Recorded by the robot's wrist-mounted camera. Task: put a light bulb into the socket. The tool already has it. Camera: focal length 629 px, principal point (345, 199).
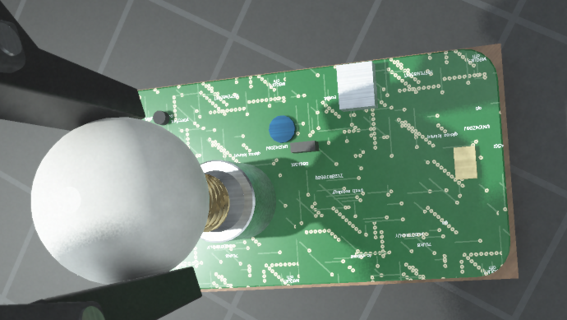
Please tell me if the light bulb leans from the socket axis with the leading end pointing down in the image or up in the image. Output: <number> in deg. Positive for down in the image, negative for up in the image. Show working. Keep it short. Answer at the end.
Leading end at (203, 203)
30 mm back along its center line: (130, 201)
If it were straight, that would be at (131, 203)
The difference has a component of 2.4 px up in the image
At about 5.37 px/mm, that's 2.4 / 5.37 = 0.4 mm
Its rear end leans asin(0.4 / 30) = 1° that way, so its leading end points down in the image
=> +1
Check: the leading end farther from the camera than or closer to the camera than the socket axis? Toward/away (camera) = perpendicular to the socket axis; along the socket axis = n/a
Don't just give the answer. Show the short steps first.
Leading end at (203, 203), socket at (215, 201)
Gap along the axis ≈ 3.2 mm
Pushed straight in, it lands at (209, 203)
Its miss has a component of 5.7 px farther from the camera
Scale that way ≈ 3.89 px/mm
Offset = 5.7 / 3.89 = 1.5 mm
=> farther
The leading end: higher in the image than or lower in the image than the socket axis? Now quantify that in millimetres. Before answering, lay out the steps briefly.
Leading end at (203, 203), socket at (215, 201)
Gap along the axis ≈ 3.2 mm
Pushed straight in, it lands at (209, 203)
Its miss has a component of 1.6 px down in the image
Scale that way ≈ 4.21 px/mm
Offset = 1.6 / 4.21 = 0.4 mm
=> lower, 0.4 mm
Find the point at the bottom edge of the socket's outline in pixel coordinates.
(215, 232)
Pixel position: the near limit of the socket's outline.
(244, 201)
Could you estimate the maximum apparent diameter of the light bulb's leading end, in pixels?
58 px
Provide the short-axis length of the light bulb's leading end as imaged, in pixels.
52 px
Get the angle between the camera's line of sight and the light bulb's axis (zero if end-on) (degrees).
27 deg
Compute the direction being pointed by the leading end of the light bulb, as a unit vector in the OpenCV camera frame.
[0.24, 0.02, 0.97]
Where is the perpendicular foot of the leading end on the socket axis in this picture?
(209, 201)
